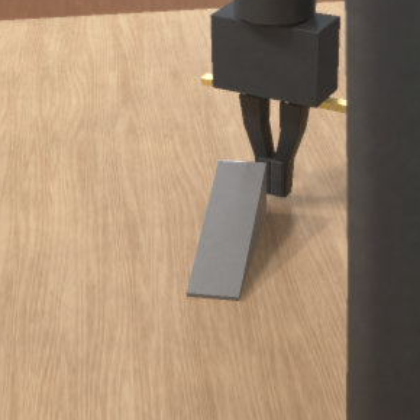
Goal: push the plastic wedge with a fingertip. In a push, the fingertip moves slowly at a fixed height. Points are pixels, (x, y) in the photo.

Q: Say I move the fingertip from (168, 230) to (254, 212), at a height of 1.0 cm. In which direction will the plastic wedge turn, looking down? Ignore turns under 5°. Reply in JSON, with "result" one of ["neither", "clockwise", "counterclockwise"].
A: {"result": "clockwise"}
